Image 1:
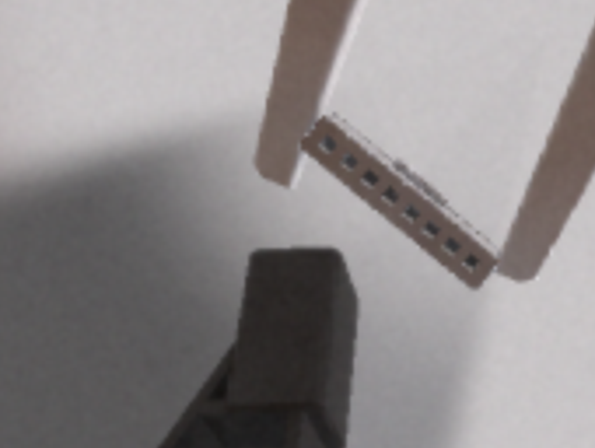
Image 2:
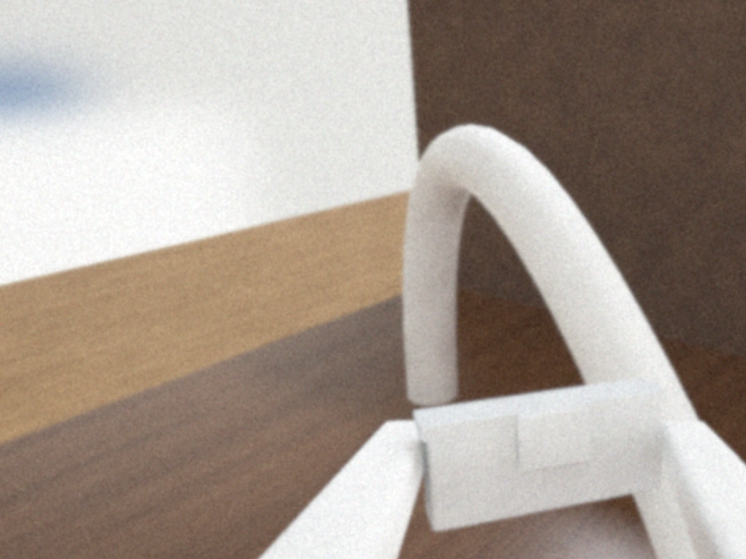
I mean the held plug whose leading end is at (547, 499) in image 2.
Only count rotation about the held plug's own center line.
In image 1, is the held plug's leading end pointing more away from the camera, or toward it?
Toward
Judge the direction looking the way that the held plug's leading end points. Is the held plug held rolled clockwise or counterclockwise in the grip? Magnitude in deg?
Counterclockwise, 18°
